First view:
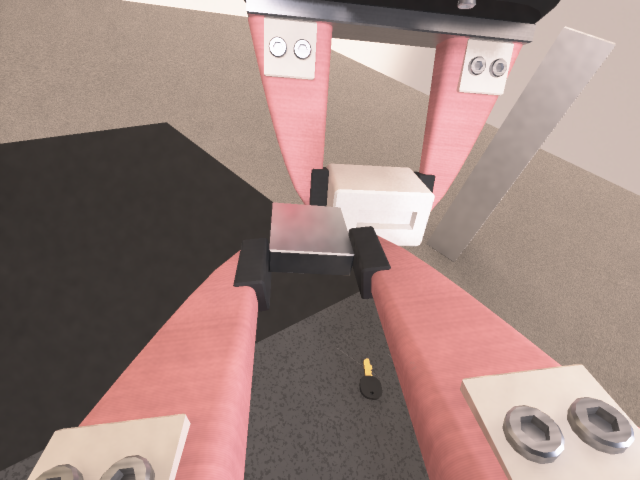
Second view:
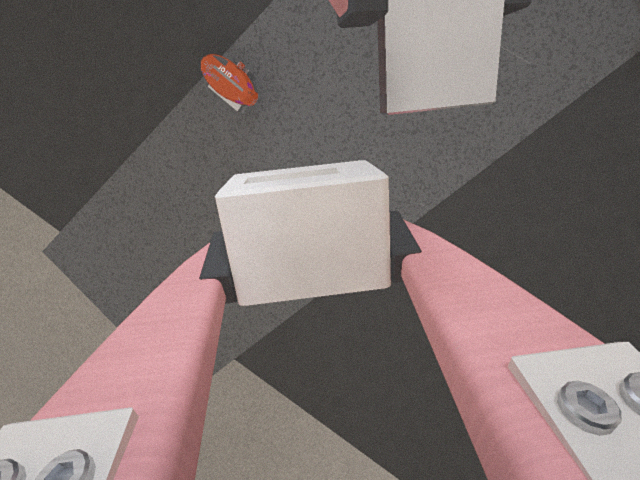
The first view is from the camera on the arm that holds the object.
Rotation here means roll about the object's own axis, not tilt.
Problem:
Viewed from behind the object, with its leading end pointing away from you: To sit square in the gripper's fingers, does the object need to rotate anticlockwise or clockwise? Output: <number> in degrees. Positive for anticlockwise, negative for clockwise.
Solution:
11
